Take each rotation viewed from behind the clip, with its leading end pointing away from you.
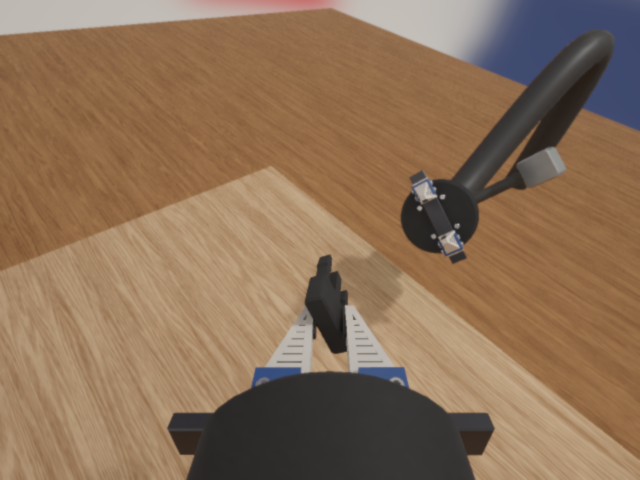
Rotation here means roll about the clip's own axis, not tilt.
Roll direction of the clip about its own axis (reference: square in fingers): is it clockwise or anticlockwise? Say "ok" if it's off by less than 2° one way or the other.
anticlockwise
